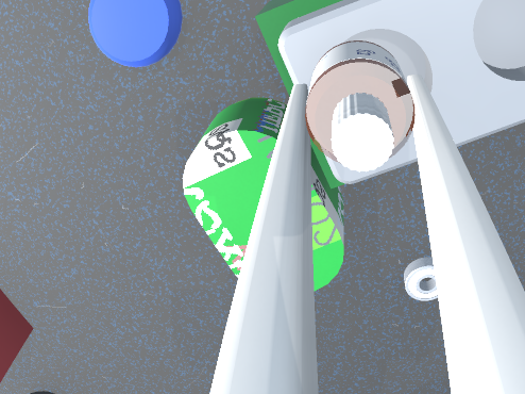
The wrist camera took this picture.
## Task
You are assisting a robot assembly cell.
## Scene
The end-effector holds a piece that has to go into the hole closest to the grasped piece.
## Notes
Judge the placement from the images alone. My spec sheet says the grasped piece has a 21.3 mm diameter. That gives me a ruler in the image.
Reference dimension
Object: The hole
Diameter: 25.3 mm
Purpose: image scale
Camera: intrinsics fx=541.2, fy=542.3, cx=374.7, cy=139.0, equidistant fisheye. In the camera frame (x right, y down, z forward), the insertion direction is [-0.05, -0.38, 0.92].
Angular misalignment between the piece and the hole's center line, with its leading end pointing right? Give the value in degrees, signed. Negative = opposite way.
0
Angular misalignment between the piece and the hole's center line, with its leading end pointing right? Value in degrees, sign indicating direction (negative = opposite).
0
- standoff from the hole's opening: 0.3 mm
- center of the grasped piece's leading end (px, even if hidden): (357, 83)
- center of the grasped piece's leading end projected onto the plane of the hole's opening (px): (357, 83)
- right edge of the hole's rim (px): (432, 74)
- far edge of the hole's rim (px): (386, 131)
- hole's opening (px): (379, 81)
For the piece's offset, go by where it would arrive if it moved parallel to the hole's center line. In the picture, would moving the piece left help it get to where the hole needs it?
No
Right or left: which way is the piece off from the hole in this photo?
It's off to the left.
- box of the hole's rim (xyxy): [325, 28, 432, 132]
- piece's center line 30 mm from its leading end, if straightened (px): (361, 130)
